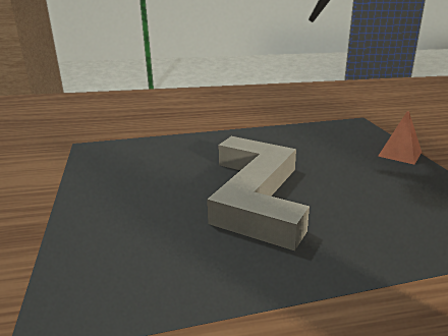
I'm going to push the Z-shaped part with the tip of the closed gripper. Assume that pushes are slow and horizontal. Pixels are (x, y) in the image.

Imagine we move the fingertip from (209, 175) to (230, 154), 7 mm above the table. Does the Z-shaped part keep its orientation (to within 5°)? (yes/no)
no
